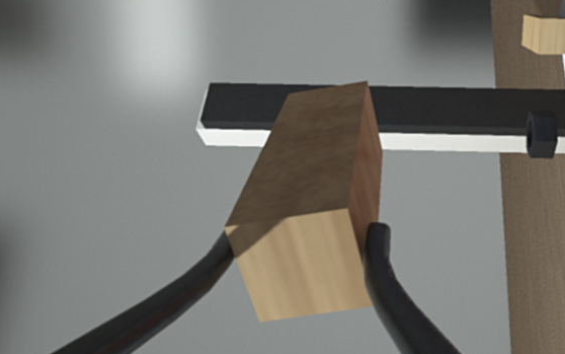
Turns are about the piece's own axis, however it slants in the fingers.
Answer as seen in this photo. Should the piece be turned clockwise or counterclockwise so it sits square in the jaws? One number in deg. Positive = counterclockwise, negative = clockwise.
-10
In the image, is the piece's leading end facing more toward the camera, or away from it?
Away
